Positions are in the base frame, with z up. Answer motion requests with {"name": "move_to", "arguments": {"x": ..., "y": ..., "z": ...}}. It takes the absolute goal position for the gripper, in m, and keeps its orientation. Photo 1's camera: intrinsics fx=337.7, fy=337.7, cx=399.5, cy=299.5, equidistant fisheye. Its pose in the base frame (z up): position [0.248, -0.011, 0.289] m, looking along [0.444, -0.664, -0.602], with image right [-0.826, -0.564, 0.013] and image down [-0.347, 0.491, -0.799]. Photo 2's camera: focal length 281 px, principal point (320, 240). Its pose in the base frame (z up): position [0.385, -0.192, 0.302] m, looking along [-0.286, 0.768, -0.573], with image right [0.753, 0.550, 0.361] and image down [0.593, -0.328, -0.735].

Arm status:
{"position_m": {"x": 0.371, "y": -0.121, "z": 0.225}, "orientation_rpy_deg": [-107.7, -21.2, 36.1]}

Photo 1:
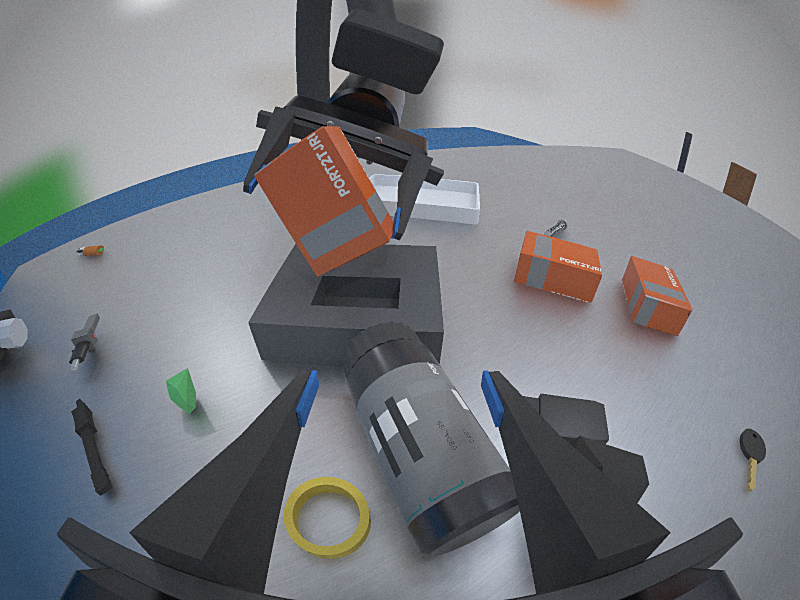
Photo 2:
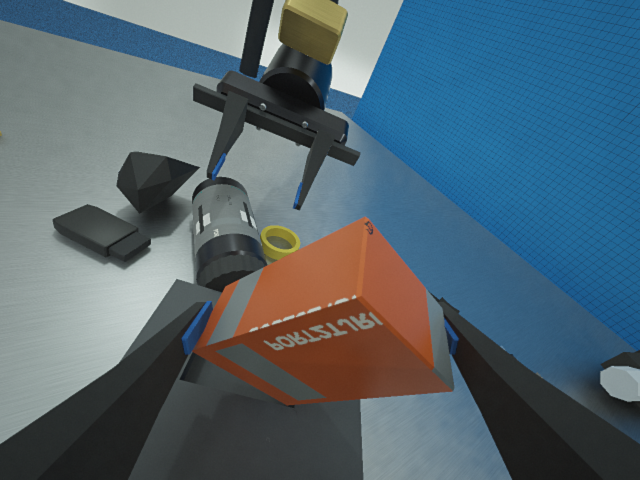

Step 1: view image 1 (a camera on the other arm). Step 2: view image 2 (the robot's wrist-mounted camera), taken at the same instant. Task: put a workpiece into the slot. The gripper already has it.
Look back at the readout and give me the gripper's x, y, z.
{"x": 0.371, "y": -0.121, "z": 0.225}
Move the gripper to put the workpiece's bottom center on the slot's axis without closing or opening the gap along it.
{"name": "move_to", "arguments": {"x": 0.368, "y": -0.116, "z": 0.225}}
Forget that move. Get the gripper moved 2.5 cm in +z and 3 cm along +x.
{"name": "move_to", "arguments": {"x": 0.401, "y": -0.121, "z": 0.250}}
